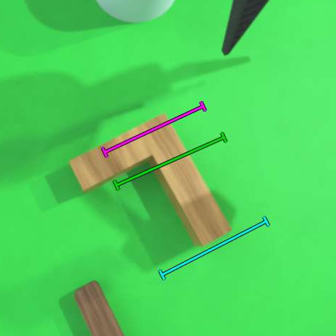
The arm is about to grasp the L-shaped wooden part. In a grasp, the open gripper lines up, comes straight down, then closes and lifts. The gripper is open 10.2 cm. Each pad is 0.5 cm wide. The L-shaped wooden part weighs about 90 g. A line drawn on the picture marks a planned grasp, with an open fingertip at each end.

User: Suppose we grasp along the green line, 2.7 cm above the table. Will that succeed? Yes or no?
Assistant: Yes
